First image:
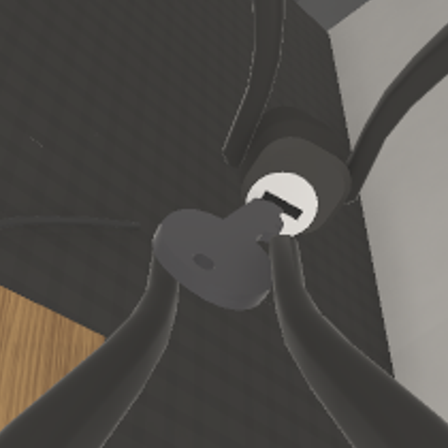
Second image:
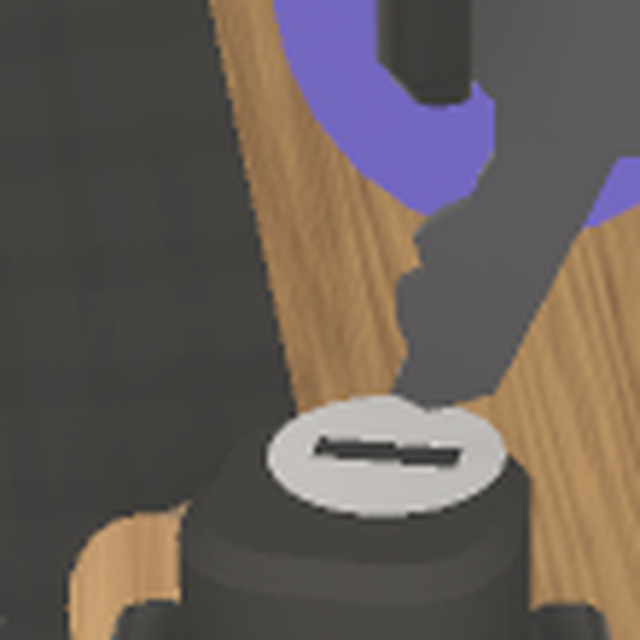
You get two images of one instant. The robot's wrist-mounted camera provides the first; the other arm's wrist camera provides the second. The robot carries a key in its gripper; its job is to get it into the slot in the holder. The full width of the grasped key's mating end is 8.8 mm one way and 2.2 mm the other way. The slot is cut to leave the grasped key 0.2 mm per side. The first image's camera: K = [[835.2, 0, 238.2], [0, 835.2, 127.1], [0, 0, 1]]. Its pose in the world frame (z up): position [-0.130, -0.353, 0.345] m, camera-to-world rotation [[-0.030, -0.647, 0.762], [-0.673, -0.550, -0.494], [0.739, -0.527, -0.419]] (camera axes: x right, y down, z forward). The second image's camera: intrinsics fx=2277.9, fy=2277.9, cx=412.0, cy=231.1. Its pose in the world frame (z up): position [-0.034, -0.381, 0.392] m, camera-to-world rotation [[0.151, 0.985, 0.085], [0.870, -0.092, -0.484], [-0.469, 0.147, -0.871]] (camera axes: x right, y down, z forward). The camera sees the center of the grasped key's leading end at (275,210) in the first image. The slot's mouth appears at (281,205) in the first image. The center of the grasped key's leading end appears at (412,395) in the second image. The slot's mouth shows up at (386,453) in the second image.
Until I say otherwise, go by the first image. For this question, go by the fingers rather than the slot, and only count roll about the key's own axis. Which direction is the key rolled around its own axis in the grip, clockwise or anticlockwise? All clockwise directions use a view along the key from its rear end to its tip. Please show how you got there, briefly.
Across its tip, its midline runs from (270,206) to (281,214)
Square in the fingers, that would run from (269,210) to (282,211)
So it's rolled about 31° clockwise
Answer: Clockwise
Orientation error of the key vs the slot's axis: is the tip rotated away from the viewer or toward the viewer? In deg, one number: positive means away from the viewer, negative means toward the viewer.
12
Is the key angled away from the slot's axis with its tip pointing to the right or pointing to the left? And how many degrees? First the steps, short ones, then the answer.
Tip at (275,210)
30 mm back along its center line: (215,256)
If it were straight, that would be at (285,287)
The difference has a component of 65.2 px to the left
At about 5.94 px/mm, that's 65.2 / 5.94 = 11.0 mm
Its rear end leans asin(11.0 / 30) = 22° that way, so its tip points to the right
Answer: 22° right
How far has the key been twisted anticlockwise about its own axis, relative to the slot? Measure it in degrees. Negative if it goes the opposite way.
3
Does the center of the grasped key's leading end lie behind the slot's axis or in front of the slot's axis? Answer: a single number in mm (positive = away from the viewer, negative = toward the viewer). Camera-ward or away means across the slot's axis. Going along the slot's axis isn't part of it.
-1.0
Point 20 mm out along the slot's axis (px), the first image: (288,251)
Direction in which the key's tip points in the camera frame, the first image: [0.38, -0.17, 0.91]
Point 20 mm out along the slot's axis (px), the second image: (381,156)
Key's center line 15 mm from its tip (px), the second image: (515,190)
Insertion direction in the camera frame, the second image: [0.01, 0.91, 0.41]
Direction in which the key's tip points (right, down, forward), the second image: [-0.41, 0.83, 0.37]
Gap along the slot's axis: 4.2 mm
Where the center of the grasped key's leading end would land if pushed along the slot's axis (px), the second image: (412,454)
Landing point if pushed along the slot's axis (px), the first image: (274,201)
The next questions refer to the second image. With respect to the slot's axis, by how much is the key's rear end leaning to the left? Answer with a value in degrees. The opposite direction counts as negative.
-25
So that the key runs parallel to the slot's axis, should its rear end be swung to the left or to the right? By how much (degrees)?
25° left
